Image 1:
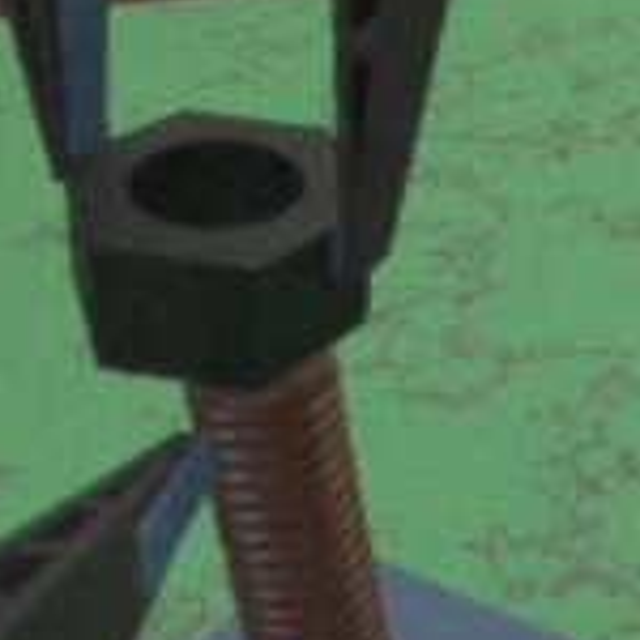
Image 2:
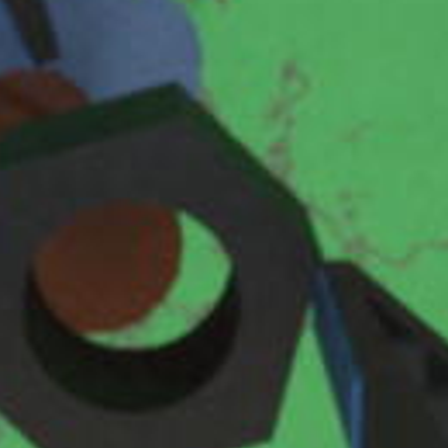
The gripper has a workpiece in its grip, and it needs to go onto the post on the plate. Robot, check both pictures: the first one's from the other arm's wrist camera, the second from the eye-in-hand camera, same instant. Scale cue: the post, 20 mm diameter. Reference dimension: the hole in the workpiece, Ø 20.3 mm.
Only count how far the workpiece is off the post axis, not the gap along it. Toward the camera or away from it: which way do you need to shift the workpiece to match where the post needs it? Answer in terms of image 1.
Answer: Away

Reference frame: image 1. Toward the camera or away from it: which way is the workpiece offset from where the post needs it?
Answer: Toward

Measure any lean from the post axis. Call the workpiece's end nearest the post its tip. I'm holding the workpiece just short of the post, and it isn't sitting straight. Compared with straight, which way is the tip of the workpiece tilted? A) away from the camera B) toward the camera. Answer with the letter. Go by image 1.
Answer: A

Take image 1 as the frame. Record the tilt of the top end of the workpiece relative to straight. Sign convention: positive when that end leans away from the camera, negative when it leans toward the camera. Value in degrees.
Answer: -6°

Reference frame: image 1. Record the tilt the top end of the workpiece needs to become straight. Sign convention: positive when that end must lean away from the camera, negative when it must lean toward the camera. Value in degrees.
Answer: 6°

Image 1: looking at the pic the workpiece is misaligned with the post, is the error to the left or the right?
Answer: to the left

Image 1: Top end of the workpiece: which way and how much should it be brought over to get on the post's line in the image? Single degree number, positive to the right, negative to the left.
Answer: -9°

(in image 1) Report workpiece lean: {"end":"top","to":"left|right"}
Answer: {"end":"top","to":"right"}

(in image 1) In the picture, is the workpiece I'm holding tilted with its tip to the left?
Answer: Yes
